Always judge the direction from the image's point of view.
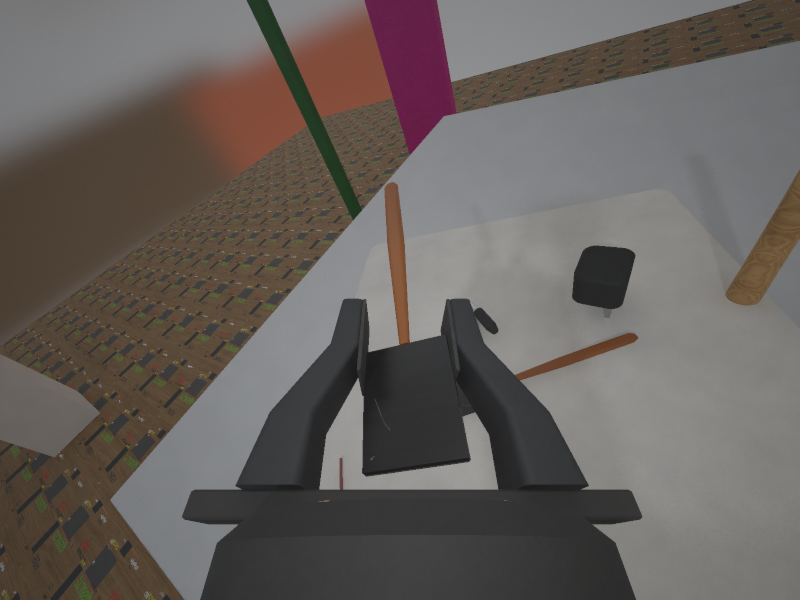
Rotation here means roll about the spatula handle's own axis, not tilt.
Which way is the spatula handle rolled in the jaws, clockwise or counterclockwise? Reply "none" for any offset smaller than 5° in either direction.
counterclockwise
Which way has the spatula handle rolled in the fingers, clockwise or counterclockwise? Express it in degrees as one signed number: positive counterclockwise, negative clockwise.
19
